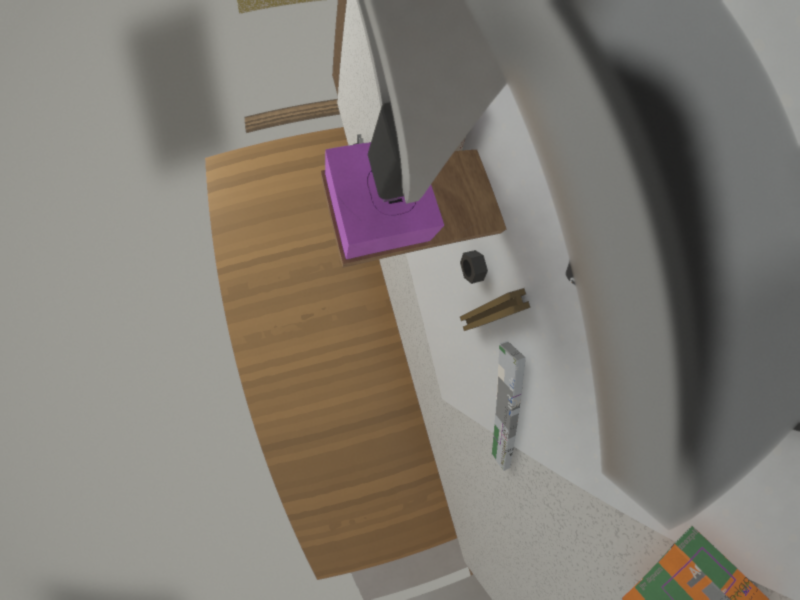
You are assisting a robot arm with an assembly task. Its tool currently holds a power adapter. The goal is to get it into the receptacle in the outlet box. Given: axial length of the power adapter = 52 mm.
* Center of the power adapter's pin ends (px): (386, 187)
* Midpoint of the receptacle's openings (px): (391, 188)
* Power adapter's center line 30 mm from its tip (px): (400, 158)
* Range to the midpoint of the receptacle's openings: 16.1 cm
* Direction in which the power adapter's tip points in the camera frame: [-0.21, 0.05, 0.98]
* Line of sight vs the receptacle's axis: 28 degrees
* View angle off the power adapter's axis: 24 degrees
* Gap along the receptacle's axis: 0.002 m
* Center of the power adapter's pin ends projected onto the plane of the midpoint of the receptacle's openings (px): (385, 189)
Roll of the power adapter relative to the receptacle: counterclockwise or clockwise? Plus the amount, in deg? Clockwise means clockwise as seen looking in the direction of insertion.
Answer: 0 degrees
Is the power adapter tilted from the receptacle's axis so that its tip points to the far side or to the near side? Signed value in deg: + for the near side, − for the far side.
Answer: -4
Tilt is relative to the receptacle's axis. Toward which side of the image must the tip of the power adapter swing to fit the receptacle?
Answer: Right
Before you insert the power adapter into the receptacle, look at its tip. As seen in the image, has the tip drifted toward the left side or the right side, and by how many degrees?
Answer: The left side, 2 degrees
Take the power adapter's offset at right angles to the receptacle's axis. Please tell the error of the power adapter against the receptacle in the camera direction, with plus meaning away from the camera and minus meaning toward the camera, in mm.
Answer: -1 mm
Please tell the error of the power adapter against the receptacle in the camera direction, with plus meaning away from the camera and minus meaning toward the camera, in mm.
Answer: -1 mm
